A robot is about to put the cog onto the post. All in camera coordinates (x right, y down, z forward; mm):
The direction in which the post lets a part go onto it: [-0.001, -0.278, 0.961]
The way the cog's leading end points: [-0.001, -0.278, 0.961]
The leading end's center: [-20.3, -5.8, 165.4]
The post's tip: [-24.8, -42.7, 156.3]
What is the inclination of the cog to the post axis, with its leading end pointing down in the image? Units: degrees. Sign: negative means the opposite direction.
0
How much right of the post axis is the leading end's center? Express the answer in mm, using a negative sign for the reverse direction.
+4.5
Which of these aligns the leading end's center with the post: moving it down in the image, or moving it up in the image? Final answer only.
up
